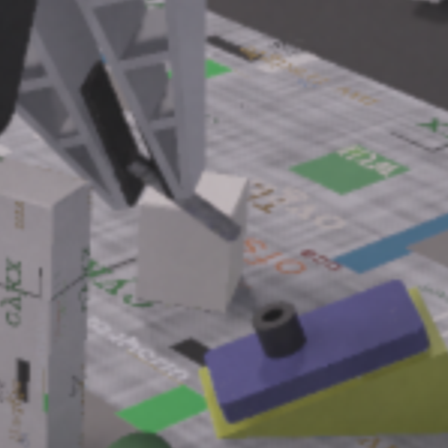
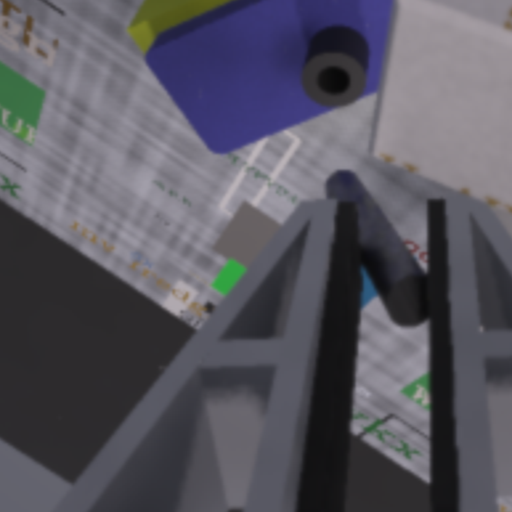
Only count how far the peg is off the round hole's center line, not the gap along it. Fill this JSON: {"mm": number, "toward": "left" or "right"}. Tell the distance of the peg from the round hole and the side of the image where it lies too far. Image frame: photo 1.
{"mm": 2, "toward": "left"}
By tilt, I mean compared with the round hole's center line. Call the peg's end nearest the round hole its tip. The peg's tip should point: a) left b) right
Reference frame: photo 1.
a
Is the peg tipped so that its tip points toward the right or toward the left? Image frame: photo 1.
Its tip points toward the right.
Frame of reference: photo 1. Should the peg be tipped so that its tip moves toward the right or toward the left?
Its tip should move toward the left.
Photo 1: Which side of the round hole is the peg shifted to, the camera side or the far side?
The far side, 4 mm.
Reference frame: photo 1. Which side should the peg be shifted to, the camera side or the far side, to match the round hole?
The camera side, 4 mm.
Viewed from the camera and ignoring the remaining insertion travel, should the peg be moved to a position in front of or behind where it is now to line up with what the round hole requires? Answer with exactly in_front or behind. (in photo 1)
in_front
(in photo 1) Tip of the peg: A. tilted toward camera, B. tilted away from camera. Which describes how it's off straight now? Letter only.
B
